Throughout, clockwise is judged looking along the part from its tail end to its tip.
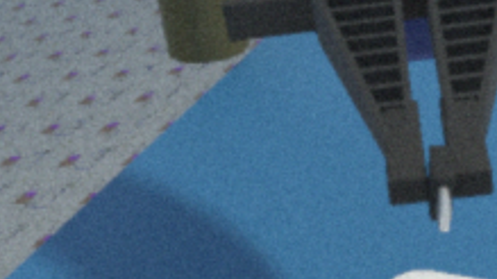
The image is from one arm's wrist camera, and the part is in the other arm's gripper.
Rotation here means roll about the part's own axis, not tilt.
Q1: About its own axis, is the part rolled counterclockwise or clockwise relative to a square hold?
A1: Counterclockwise
